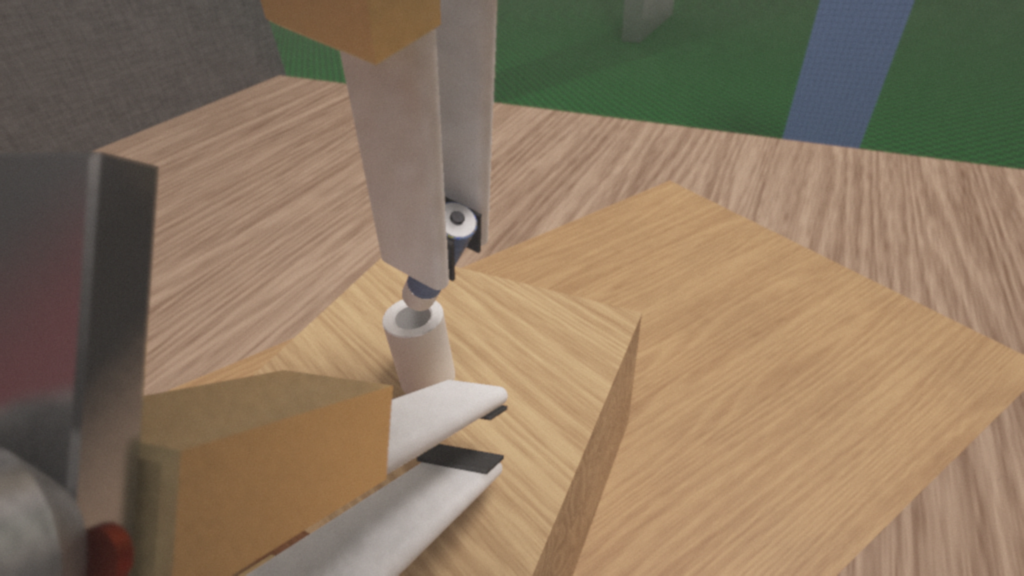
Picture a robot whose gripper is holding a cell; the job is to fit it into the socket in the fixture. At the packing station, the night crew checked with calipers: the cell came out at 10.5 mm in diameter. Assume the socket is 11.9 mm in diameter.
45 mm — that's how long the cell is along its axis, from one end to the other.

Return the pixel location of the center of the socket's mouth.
[412, 315]

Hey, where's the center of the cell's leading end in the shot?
[418, 295]

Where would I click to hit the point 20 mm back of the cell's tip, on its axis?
[433, 265]

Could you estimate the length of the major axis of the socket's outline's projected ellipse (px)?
37 px

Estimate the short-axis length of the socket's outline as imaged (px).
23 px

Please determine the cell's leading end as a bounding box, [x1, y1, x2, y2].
[402, 281, 434, 310]

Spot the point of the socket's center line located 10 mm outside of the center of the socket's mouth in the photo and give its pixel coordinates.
[406, 292]

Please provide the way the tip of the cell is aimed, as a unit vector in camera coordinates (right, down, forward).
[-0.36, 0.43, 0.83]

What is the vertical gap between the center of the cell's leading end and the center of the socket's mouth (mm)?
11.1 mm

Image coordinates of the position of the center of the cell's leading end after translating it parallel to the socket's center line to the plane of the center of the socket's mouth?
[424, 322]

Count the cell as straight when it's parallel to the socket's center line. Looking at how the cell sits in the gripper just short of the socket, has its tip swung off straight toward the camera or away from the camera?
Its tip has swung 30° away from the camera.

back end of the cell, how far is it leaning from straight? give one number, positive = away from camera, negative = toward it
-30°

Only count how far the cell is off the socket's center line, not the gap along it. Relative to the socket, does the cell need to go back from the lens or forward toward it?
Back from the lens, 4.5 mm.

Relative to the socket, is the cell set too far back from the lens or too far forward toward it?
Too far forward toward the lens, 4.5 mm.

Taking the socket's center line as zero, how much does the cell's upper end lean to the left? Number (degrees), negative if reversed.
-17

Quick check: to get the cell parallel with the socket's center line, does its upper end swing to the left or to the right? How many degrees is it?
Left, 17°
